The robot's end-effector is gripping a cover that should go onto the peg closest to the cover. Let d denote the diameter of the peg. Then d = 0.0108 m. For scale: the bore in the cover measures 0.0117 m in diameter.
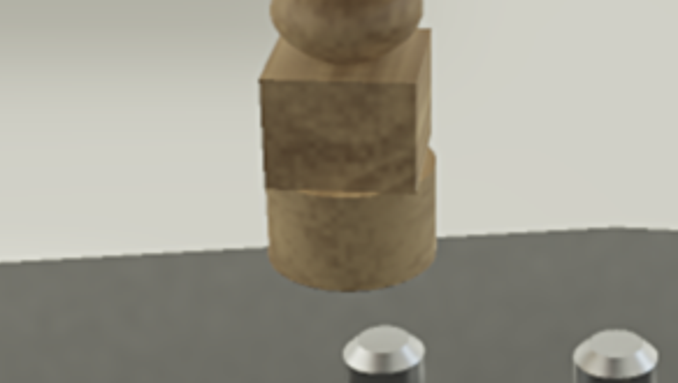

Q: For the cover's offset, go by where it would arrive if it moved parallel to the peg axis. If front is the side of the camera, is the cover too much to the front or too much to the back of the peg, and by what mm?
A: Too much to the back, 1.3 mm.
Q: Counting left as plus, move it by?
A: -3.4 mm
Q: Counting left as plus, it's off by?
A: 3.4 mm
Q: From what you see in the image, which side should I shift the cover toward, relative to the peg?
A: The right
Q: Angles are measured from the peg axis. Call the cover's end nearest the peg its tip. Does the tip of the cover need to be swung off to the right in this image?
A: Yes.
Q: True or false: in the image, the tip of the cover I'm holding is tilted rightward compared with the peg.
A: False
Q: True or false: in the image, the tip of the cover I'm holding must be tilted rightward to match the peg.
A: True
